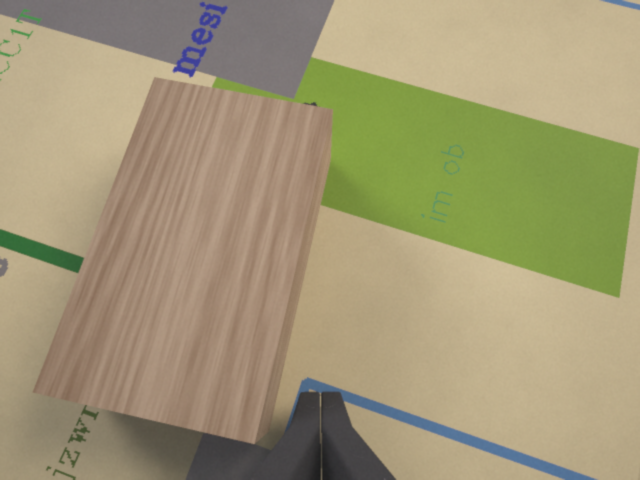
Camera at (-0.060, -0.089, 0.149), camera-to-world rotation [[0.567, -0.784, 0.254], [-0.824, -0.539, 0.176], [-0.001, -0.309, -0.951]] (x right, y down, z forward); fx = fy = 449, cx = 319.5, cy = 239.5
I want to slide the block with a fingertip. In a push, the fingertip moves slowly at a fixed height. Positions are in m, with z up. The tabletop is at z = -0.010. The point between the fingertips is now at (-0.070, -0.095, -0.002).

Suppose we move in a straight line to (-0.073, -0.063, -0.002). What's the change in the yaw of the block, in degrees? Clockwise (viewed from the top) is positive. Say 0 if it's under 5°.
18
